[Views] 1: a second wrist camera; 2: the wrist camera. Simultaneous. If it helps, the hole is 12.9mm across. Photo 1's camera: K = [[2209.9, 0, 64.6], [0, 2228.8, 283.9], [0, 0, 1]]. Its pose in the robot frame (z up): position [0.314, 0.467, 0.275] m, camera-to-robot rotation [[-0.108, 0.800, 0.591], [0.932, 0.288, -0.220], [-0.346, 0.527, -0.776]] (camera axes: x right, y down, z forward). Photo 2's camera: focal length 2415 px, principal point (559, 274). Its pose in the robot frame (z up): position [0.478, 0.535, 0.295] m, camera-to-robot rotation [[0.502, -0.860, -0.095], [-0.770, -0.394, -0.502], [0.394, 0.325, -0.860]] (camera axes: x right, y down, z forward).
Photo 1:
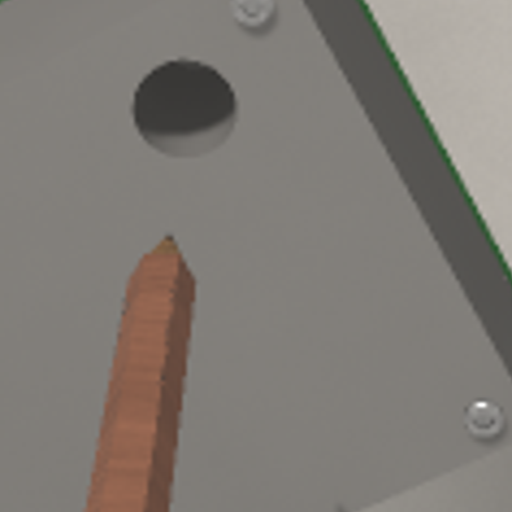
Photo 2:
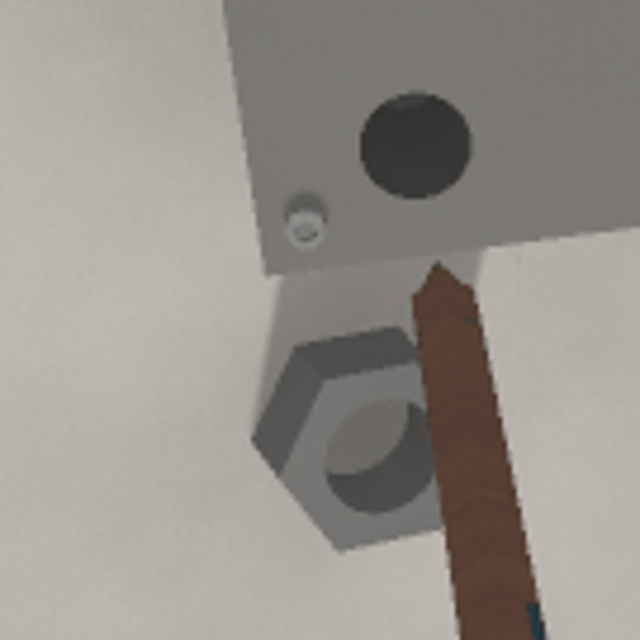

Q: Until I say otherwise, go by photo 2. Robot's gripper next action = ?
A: It's lined up and straight, so slide it straight in.
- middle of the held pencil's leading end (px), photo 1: (169, 237)
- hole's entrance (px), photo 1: (184, 109)
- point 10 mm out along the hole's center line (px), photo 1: (180, 139)
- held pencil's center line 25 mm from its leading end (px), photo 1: (153, 340)
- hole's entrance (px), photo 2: (415, 146)
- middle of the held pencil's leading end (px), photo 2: (436, 265)
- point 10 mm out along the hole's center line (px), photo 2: (421, 176)
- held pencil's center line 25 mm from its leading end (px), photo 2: (455, 369)
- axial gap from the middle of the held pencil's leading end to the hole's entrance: 37.6 mm
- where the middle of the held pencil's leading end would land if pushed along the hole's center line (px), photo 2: (415, 141)
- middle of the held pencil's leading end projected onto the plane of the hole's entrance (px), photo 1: (187, 113)

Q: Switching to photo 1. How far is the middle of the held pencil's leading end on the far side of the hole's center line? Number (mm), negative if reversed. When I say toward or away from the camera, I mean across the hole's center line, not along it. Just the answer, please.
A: 0.5
